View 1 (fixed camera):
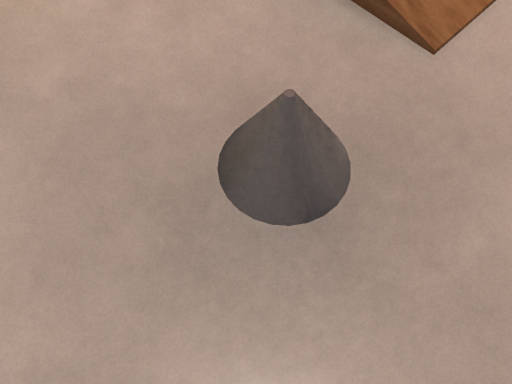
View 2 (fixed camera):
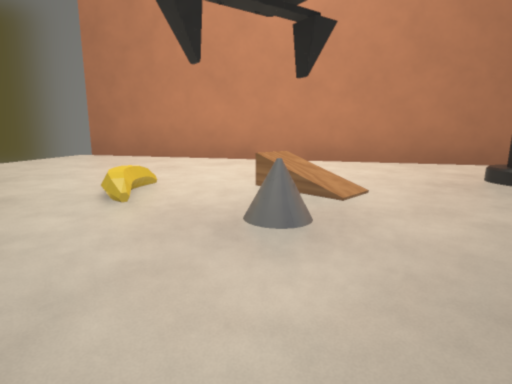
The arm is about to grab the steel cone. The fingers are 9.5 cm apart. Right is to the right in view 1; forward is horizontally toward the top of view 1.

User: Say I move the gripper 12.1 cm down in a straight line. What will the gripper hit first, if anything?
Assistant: The table
